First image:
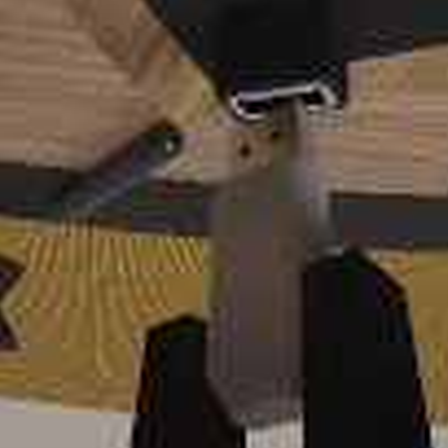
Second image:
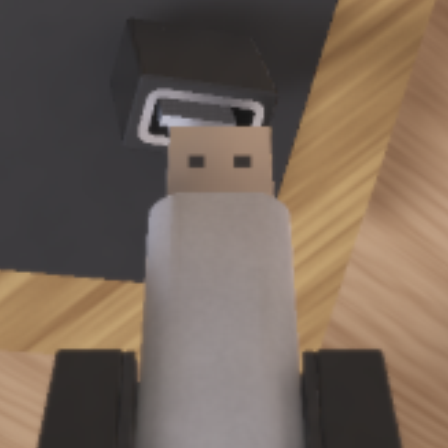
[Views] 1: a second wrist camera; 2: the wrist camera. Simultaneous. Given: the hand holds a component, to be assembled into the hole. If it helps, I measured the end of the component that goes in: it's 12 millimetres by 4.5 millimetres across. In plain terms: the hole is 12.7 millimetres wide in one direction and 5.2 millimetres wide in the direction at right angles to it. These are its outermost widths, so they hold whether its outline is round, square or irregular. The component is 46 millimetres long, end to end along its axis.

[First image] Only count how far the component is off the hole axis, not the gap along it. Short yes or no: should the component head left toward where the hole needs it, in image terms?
No
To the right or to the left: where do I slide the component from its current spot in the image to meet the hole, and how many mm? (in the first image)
To the right, 1.5 mm
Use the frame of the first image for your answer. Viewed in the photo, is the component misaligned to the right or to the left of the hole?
Left
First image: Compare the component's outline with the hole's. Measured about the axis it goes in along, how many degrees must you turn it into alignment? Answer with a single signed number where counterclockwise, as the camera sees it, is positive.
-16 degrees
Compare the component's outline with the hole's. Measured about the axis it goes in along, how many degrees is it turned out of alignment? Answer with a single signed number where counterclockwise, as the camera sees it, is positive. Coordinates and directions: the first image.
+16 degrees
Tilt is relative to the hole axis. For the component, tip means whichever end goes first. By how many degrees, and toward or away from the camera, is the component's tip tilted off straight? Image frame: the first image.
17 degrees, away from the camera.
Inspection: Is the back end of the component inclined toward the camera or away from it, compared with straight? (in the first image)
The back end is inclined 17° toward the camera.
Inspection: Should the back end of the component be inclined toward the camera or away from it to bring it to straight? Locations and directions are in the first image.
The back end should be inclined 17° away from the camera.
